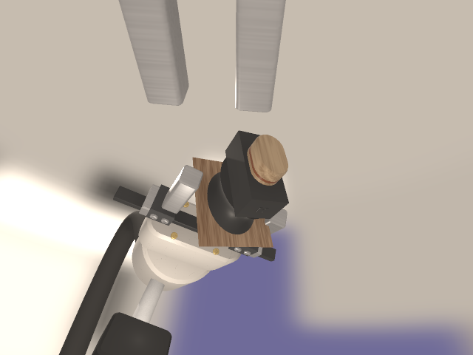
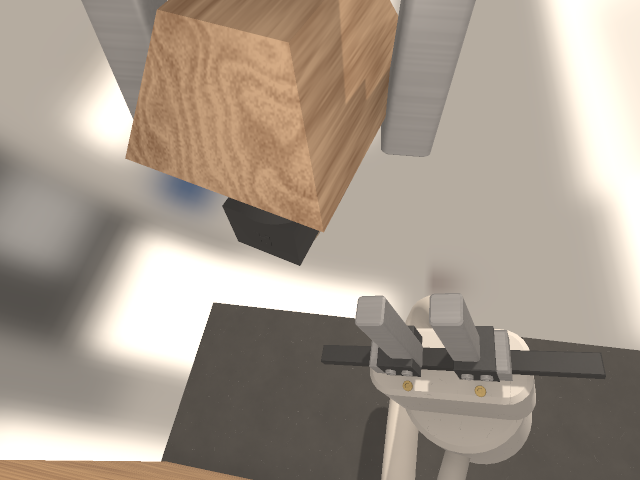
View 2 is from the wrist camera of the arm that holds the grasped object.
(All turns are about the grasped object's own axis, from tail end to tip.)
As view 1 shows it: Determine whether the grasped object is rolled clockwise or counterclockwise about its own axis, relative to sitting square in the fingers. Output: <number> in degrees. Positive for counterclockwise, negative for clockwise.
19
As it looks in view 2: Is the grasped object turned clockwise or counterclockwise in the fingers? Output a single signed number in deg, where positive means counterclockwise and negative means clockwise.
-19
